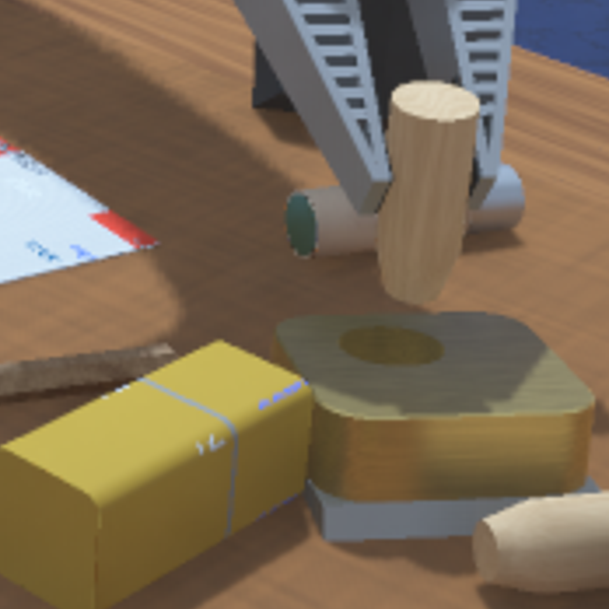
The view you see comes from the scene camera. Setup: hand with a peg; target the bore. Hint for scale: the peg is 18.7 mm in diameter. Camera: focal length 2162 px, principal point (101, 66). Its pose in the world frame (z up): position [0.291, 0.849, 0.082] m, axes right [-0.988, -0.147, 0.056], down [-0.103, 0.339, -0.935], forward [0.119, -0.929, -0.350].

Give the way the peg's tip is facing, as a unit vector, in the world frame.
[0.00, -0.08, -1.00]

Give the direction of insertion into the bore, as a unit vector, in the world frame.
[-0.03, 0.10, -0.99]

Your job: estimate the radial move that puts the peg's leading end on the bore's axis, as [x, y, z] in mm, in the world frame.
[3.6, -2.9, -0.4]

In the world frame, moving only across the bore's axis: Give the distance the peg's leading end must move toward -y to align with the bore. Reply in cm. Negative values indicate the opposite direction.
0.29

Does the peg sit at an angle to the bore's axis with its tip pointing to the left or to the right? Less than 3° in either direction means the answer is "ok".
ok

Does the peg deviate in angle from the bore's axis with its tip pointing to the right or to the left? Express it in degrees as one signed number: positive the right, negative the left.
-2.2

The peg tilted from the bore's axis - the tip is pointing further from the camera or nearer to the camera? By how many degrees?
further, 10.4°

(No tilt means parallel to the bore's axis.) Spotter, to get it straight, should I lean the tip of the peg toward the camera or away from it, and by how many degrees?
Toward the camera, 10.4°

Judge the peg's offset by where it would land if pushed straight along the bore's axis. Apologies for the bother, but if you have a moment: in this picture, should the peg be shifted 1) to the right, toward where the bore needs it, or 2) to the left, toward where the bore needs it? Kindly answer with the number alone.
2

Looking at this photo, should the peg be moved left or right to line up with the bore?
It should be moved left.
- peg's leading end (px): (412, 289)
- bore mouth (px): (391, 345)
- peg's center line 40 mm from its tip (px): (432, 127)
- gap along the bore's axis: 1.47 cm
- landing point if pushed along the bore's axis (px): (407, 351)
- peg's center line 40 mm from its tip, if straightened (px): (426, 115)
